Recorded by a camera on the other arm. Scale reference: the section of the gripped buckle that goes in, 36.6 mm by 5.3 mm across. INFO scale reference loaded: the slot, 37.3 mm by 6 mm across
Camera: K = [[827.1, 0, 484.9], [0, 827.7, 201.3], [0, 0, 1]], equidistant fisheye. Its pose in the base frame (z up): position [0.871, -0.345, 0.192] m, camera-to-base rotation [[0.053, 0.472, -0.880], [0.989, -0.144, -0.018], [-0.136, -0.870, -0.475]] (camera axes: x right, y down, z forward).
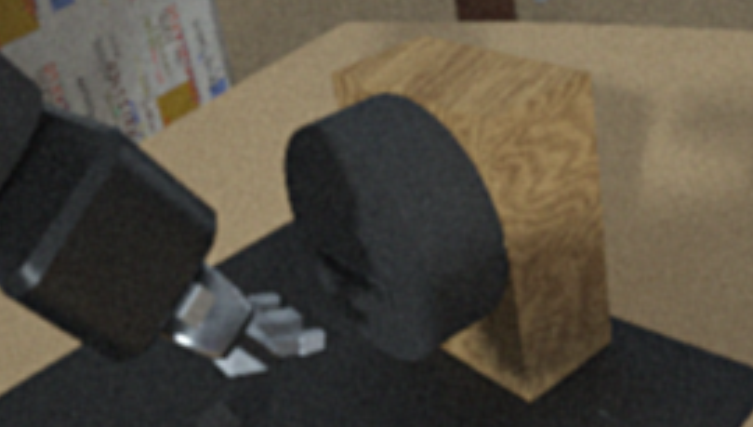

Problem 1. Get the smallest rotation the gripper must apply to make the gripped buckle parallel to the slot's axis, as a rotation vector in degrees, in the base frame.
[16, 13, 0]
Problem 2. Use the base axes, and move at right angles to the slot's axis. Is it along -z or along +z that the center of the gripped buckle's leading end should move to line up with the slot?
+z
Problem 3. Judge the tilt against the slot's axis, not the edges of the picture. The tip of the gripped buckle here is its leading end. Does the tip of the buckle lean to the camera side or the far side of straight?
It leans to the far side, by 12°.
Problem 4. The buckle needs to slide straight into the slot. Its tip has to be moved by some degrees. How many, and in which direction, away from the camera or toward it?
12 degrees, toward the camera.
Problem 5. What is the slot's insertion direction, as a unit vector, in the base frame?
[-0.63, 0.78, 0.00]
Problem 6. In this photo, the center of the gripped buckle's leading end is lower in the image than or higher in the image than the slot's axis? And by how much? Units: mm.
lower, 4.0 mm
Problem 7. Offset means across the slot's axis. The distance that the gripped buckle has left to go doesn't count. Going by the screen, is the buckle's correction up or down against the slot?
The correction is up on the screen.
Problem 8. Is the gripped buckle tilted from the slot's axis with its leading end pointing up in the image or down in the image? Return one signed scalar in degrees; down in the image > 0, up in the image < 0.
17
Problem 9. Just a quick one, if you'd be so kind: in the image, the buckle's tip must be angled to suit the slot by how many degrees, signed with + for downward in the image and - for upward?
-17°
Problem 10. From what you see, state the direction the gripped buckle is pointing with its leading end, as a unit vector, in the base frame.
[-0.58, 0.73, -0.36]
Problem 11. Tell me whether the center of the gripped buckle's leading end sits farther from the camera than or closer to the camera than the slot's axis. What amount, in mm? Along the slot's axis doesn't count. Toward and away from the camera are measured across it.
Unclear from this view: probably between 6.0 mm closer and 4.0 mm farther. I'd look again from closer, or from another side.
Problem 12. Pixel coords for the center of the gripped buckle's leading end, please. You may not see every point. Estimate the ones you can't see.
(297, 320)
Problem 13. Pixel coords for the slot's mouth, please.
(350, 275)
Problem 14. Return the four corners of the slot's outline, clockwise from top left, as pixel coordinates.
(319, 249), (381, 288), (385, 304), (323, 264)
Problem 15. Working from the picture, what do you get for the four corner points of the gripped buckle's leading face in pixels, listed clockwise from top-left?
(273, 293), (324, 333), (323, 349), (272, 308)
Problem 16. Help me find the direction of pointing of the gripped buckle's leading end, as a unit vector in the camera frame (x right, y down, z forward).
[0.74, -0.07, 0.67]
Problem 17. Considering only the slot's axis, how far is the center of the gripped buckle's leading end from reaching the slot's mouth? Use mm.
22.5 mm
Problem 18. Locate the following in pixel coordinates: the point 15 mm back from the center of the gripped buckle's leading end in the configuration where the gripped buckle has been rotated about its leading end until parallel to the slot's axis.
(257, 342)
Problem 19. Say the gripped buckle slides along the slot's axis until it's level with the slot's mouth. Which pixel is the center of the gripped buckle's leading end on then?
(354, 288)
